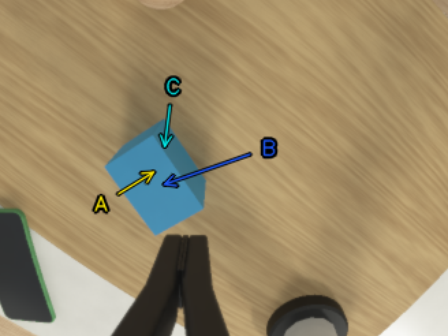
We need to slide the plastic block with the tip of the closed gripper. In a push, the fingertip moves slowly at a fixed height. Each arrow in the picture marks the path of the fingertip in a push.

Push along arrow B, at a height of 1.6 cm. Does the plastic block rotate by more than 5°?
Yes.

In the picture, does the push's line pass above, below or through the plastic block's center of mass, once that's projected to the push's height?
Below it

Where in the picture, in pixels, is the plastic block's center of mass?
(159, 174)

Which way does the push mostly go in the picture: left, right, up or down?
left

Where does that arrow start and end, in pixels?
From (250, 154) to (164, 184)
